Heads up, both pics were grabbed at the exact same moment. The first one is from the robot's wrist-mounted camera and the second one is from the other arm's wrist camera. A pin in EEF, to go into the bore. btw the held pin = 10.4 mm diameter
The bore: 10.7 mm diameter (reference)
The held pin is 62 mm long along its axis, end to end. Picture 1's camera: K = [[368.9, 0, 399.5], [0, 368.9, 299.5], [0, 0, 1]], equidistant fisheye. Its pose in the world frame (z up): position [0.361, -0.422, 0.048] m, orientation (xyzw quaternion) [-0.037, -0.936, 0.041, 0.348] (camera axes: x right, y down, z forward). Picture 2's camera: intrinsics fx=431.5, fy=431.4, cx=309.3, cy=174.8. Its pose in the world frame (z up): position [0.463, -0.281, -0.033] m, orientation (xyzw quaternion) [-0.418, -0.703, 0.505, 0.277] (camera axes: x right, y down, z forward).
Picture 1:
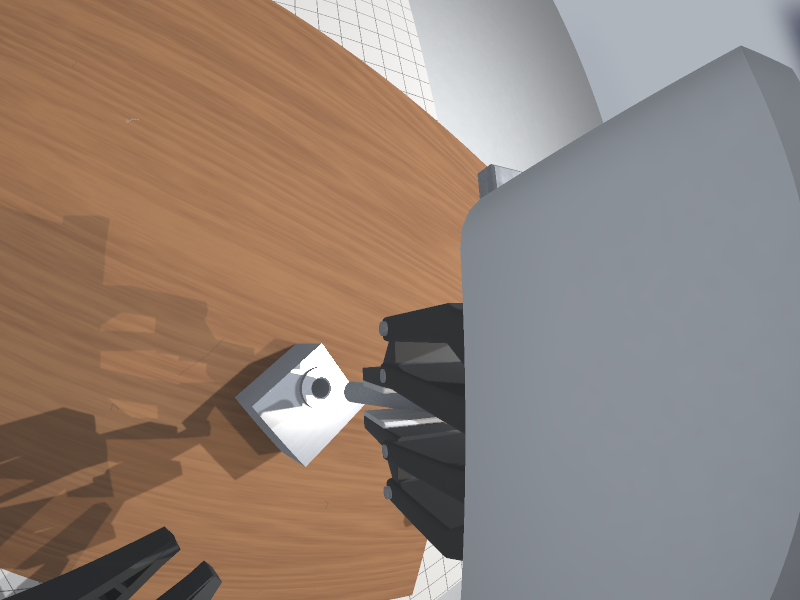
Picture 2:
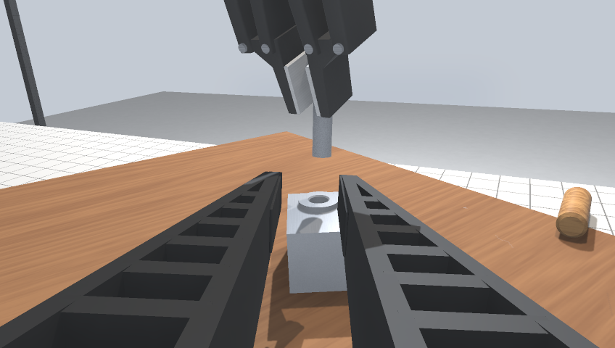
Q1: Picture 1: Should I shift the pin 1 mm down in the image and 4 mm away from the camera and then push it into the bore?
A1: No. That move goes the wrong way. Swing the pin's back end 2.2° down in the image and 5.6° toward the camera, pivoting on its tip. Shift the pin 1 mm down in the image and 4 mm toward the camera. Then guide it straight in.
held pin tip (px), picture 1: (352, 391)
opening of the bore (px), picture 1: (321, 388)
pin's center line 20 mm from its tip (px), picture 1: (381, 394)
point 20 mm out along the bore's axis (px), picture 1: (340, 392)
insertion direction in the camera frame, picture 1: [-0.65, 0.10, 0.76]
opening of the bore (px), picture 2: (318, 199)
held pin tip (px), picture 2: (321, 155)
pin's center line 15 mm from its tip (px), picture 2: (322, 128)
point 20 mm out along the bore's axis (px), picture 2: (317, 164)
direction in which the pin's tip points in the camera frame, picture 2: [-0.02, 0.97, 0.25]
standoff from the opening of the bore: 24 mm
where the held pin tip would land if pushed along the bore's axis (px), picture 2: (322, 196)
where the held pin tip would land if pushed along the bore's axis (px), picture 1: (328, 387)
